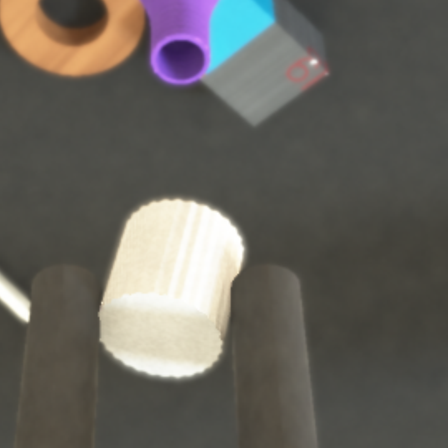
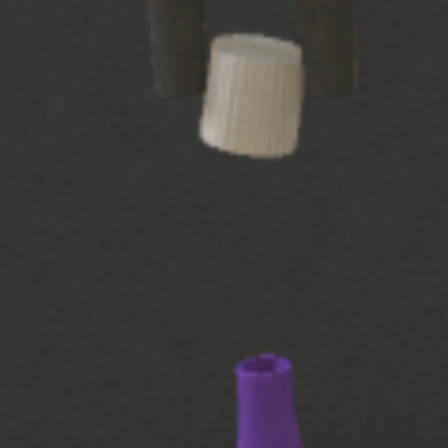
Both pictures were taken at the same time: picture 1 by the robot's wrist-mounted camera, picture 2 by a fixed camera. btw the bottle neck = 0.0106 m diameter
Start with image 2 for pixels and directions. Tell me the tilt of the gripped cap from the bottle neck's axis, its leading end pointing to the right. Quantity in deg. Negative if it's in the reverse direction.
-11
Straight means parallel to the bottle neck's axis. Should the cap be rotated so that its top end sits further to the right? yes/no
no
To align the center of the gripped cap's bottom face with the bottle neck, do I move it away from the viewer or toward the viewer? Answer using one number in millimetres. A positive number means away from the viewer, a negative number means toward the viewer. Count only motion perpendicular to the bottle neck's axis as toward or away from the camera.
0
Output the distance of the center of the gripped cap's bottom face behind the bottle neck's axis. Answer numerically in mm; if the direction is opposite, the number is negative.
0
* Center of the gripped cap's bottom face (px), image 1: (183, 243)
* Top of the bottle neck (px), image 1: (180, 60)
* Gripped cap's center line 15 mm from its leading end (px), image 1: (163, 319)
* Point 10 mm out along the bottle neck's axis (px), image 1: (181, 95)
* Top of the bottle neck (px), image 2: (263, 365)
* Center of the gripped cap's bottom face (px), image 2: (247, 140)
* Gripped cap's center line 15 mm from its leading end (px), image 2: (258, 65)
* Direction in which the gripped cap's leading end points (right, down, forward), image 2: [-0.18, 0.92, 0.34]
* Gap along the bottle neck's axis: 45 mm
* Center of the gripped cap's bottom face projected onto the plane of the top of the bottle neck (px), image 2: (264, 364)
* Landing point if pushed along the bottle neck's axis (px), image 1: (180, 62)
